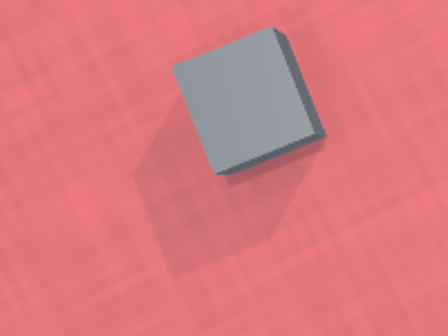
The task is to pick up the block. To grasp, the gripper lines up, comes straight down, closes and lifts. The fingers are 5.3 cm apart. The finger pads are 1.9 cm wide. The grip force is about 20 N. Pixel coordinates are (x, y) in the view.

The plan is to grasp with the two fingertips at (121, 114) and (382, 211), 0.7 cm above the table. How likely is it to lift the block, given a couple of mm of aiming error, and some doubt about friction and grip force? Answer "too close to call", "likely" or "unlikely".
too close to call
